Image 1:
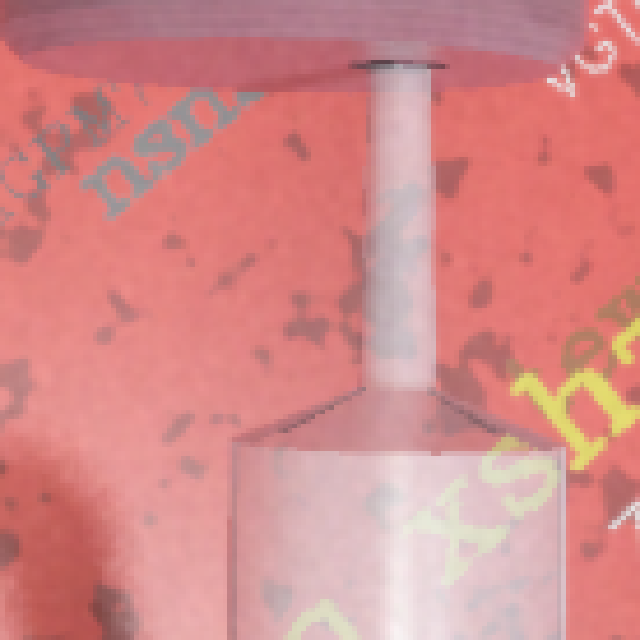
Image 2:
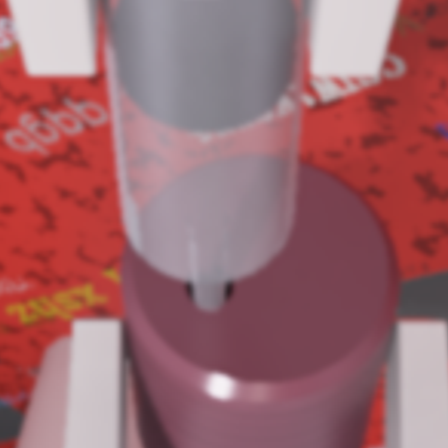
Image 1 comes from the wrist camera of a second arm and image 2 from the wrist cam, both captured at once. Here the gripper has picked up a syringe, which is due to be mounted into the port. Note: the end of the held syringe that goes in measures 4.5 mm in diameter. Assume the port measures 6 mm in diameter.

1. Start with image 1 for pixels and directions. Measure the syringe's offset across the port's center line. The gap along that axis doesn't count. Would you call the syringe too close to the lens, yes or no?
Yes
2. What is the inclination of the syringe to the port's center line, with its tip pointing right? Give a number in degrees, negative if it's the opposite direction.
-1
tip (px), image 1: [399, 68]
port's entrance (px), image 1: [397, 65]
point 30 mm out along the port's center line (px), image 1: [389, 581]
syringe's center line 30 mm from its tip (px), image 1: [395, 592]
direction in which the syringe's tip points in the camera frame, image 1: [0.01, -1.00, 0.09]
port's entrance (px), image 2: [209, 285]
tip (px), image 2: [209, 297]
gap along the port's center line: 0 mm
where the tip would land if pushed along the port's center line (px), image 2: [209, 299]
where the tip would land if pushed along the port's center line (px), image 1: [399, 62]
